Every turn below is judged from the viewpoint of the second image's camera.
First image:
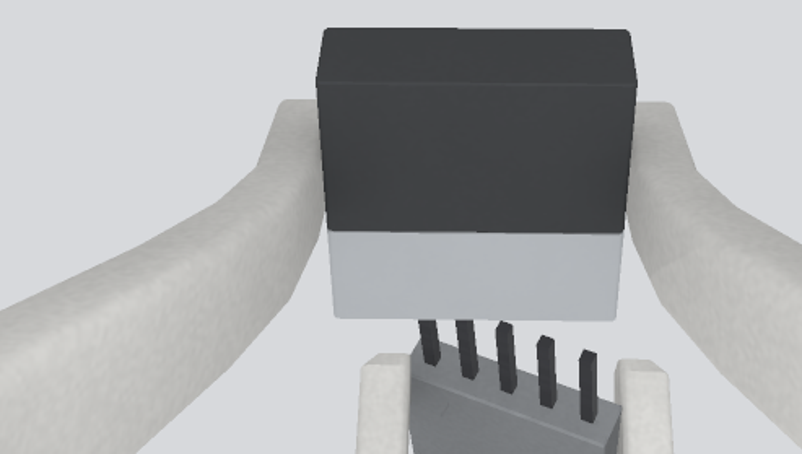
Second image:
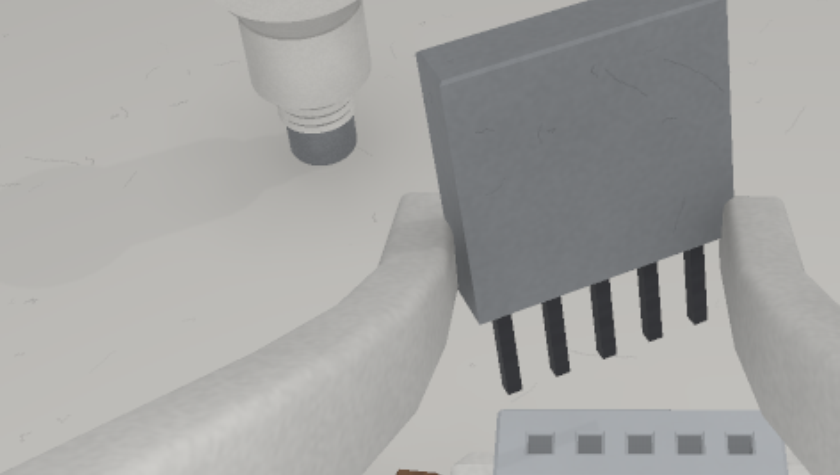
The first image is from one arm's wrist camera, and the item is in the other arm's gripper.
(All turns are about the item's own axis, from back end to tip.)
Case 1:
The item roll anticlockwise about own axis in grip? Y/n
Yes
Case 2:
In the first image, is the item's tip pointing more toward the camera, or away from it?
Toward
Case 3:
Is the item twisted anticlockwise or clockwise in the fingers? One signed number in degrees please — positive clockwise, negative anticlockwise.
-25
